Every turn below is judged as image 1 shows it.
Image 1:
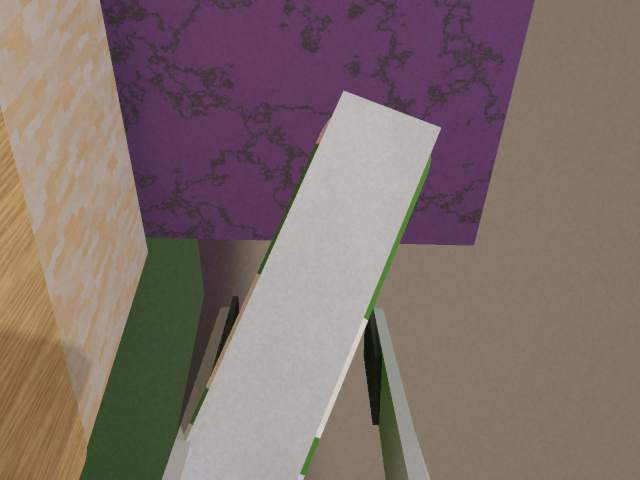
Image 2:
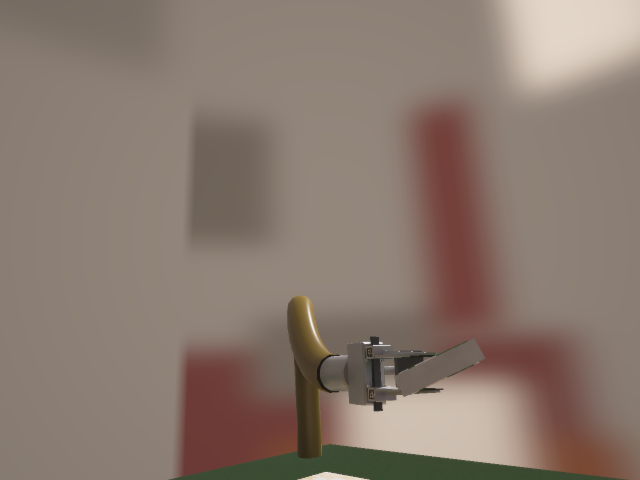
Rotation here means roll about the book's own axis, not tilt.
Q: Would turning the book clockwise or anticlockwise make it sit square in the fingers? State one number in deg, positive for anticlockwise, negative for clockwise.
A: 23

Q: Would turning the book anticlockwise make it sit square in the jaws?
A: yes
